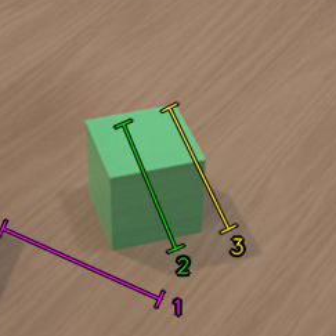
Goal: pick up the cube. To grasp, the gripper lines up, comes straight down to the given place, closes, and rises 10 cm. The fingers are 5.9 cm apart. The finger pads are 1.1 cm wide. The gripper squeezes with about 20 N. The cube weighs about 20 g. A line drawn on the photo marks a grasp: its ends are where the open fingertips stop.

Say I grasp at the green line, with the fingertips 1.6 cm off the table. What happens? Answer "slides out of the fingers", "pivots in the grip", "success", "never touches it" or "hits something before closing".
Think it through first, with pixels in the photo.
Open fingertips: (123, 123) and (175, 248)
Way in: clear.
The fingers overlap it by 1.1 cm from their tips.
Width at the pads: 2.7 cm
Once gripped, the pads press on it head-on.
Weight: about 20 g
Center of mass: (144, 176), 0.0 cm horizontally from the middle of where it's gripped
The pads can hold that.
Answer: success
